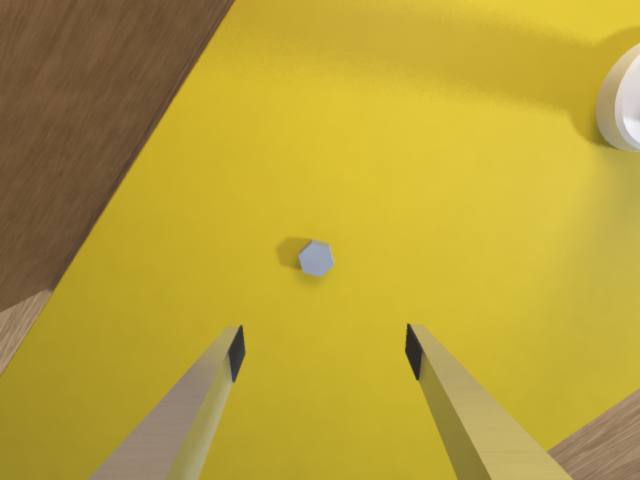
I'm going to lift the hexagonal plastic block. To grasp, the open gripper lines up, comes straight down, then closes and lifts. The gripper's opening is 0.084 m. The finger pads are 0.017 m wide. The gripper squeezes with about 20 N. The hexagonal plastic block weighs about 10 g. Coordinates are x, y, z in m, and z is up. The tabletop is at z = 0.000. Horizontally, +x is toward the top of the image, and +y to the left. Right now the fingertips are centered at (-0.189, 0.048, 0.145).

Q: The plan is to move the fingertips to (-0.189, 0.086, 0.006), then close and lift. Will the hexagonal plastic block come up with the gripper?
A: No

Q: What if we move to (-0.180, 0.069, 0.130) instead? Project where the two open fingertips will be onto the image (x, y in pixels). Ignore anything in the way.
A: (212, 308) and (362, 306)

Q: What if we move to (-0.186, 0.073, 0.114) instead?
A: (215, 304) and (351, 302)

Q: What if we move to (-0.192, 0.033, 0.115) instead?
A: (281, 313) and (417, 311)

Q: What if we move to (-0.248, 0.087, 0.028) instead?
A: (239, 315) and (326, 314)

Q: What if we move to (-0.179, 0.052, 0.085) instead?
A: (259, 273) and (379, 272)

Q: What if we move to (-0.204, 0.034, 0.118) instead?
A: (279, 333) and (415, 332)

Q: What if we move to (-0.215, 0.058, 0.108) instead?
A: (246, 338) and (372, 336)

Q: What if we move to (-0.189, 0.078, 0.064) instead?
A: (231, 275) and (339, 273)
